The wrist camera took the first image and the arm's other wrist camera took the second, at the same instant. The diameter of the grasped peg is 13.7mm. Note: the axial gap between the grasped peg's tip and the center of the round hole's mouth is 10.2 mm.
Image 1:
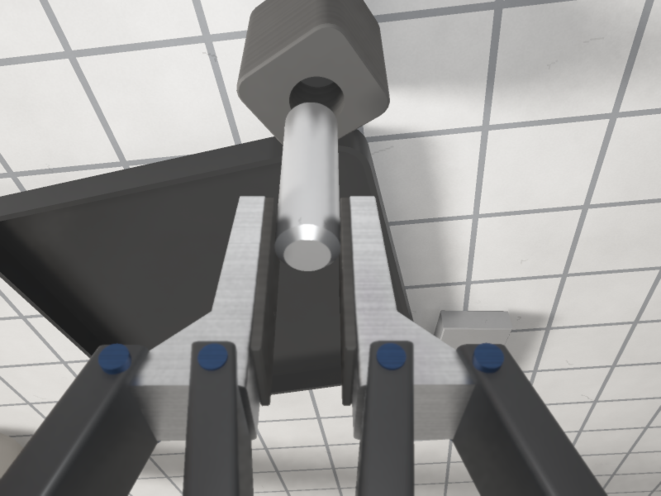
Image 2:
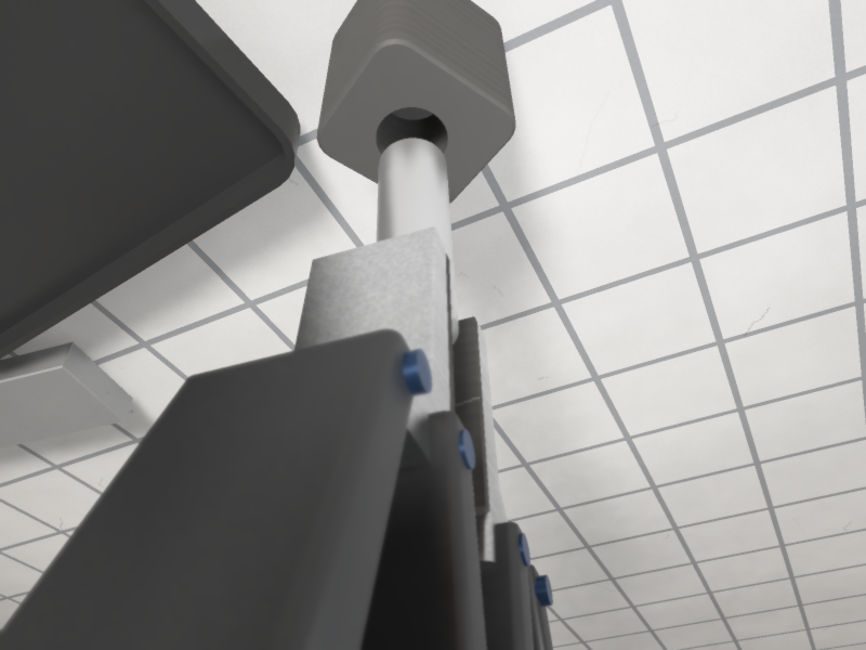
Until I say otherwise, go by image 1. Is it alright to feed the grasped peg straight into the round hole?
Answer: No. Move the grasped peg 1.4 mm right and 0.7 mm away from the camera. Then guide it straight in.
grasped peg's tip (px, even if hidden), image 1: [311, 120]
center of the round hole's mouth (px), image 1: [316, 101]
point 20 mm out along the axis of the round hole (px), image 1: [316, 146]
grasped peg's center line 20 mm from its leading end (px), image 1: [310, 168]
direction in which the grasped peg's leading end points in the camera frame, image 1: [-0.01, -0.73, 0.69]
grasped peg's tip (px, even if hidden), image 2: [412, 161]
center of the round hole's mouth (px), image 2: [411, 139]
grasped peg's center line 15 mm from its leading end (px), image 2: [413, 208]
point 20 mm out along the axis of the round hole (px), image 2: [411, 198]
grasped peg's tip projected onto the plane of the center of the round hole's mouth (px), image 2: [413, 133]
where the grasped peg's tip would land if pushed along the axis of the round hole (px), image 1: [311, 99]

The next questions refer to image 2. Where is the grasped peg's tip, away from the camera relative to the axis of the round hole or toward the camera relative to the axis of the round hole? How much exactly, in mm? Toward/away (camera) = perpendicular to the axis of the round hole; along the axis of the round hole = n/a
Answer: 1.5 mm toward

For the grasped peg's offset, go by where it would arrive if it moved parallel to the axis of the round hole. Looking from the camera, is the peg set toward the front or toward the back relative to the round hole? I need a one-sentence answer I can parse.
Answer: It is set toward the front.
